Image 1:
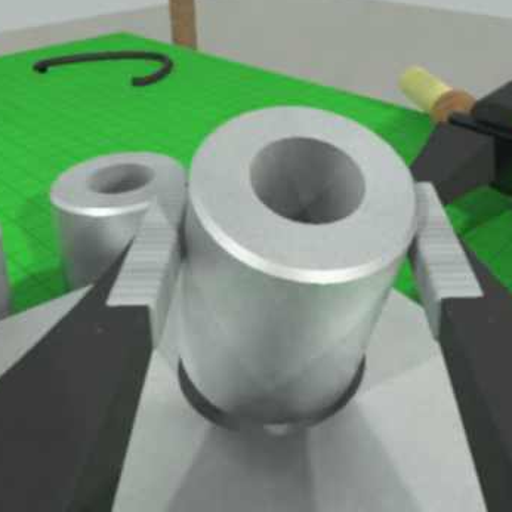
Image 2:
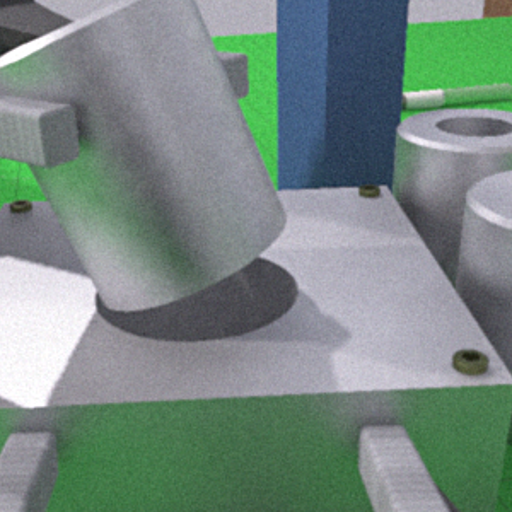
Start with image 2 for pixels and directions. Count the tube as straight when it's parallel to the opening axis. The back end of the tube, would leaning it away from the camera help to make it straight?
No
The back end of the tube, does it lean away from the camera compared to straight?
Yes
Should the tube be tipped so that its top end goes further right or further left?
right
